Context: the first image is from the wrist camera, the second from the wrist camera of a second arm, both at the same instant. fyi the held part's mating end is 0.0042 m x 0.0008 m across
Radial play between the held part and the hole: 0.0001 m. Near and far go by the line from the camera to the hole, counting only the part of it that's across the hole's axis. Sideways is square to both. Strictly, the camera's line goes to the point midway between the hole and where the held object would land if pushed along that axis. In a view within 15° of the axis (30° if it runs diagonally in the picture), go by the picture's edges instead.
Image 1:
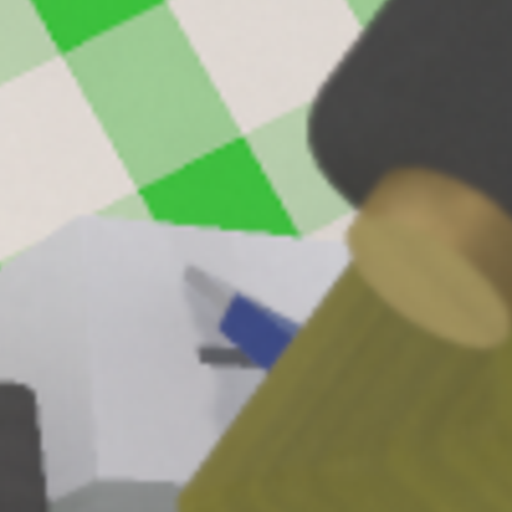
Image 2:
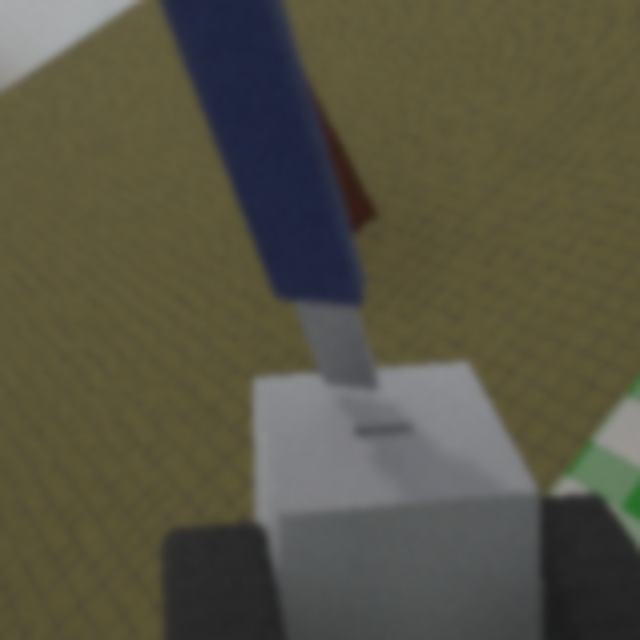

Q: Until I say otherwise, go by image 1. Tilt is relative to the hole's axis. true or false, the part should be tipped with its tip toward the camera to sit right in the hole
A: true
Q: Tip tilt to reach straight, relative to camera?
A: 29° toward the camera.
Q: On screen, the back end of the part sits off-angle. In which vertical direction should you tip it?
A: Up
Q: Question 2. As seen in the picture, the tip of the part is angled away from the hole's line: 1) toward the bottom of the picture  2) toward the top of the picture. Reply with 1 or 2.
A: 2
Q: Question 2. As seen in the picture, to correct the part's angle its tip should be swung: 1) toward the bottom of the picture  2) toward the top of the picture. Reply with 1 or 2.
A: 1
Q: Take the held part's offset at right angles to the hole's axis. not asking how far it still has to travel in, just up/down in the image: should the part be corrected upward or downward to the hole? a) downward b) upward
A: a
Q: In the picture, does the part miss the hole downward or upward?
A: It misses upward in the picture.
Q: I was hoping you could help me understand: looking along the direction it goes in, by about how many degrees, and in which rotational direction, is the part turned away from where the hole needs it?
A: 22° clockwise
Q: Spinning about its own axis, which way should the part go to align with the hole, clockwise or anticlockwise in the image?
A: It should go anticlockwise.
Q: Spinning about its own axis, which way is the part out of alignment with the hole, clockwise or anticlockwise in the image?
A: It's out clockwise.
